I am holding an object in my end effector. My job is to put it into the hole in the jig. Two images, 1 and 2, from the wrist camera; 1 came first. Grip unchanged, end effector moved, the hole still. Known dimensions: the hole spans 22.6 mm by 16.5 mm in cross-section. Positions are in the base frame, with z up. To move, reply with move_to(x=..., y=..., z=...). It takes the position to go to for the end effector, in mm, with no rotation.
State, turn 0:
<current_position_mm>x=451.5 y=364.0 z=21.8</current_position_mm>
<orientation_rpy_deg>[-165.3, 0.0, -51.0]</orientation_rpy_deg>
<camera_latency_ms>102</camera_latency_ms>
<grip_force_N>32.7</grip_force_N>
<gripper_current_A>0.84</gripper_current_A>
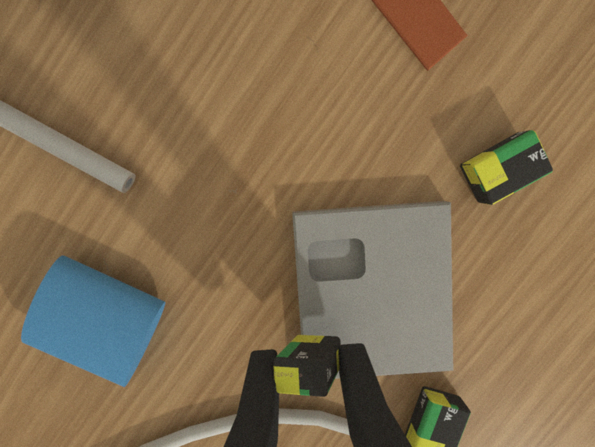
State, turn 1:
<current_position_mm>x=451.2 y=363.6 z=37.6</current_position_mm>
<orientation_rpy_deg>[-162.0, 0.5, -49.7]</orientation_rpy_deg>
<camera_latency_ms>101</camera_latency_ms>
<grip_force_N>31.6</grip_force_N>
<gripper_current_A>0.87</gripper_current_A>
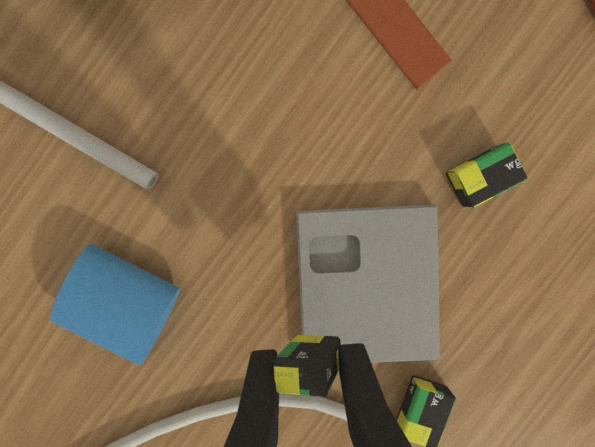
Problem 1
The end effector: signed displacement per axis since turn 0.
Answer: x=-0.3 y=-0.4 z=15.8
